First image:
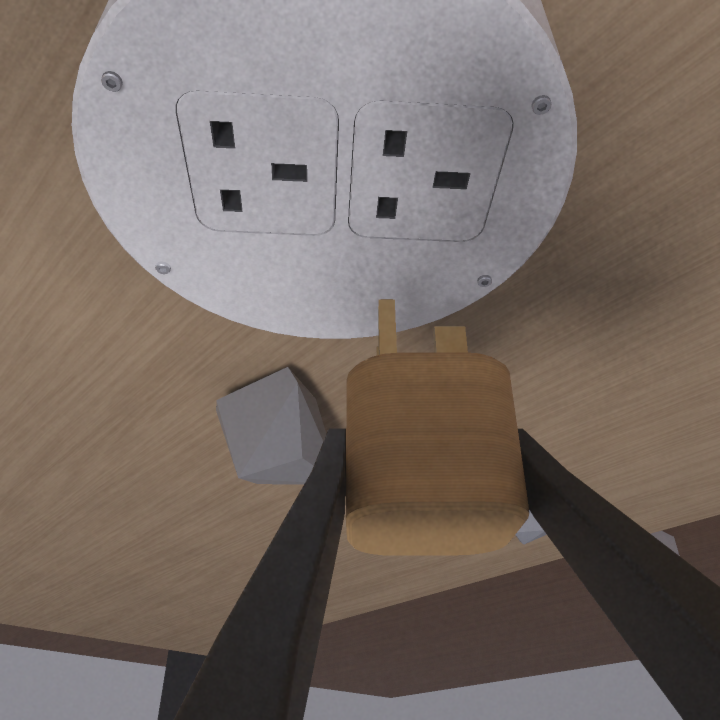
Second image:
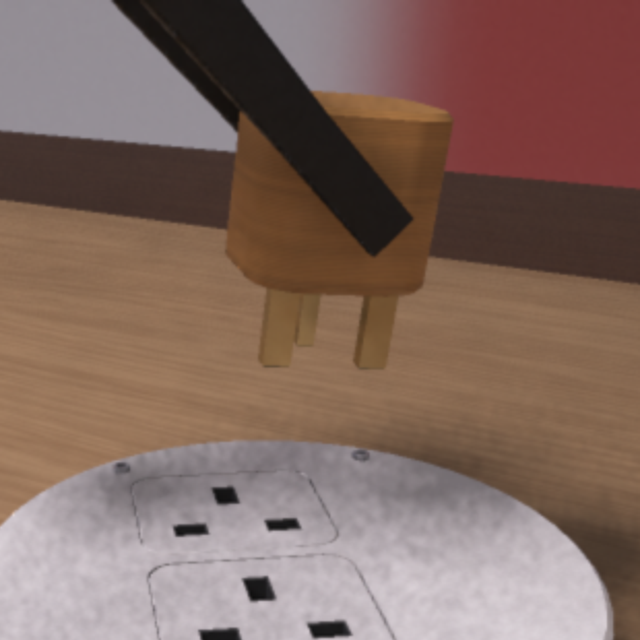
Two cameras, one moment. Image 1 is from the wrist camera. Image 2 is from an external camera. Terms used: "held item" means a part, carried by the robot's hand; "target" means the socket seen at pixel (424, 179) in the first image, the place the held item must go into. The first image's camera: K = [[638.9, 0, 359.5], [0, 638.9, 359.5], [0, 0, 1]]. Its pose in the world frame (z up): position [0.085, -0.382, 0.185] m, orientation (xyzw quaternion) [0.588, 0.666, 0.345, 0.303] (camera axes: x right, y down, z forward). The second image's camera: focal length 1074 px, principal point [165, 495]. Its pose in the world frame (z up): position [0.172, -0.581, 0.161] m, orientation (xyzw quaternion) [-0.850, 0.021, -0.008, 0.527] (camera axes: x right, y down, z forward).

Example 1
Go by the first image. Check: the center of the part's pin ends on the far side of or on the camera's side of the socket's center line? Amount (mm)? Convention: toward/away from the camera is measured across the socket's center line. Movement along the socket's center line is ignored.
far side, 16.8 mm
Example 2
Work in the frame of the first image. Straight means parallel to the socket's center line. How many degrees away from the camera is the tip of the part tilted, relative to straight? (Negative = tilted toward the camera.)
-5°
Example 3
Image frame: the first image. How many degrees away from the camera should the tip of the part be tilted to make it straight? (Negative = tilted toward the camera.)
5°
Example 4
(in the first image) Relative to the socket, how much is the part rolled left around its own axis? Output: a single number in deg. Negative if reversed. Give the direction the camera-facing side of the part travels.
3
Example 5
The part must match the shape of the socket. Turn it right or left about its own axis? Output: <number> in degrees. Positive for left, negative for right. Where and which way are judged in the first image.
-3
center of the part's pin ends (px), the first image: [420, 329]
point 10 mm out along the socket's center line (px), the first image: [426, 203]
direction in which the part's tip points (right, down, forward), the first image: [-0.01, -0.86, 0.50]
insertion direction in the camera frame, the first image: [0.00, -0.82, 0.58]
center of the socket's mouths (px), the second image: [230, 509]
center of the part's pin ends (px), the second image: [309, 352]
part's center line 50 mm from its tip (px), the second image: [342, 122]
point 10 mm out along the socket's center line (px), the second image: [231, 471]
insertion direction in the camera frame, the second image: [0.01, 0.90, 0.44]
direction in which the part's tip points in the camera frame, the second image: [-0.08, 0.90, 0.43]
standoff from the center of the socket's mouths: 39.5 mm
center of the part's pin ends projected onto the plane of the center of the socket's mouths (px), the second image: [300, 506]
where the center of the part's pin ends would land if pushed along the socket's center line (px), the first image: [413, 225]
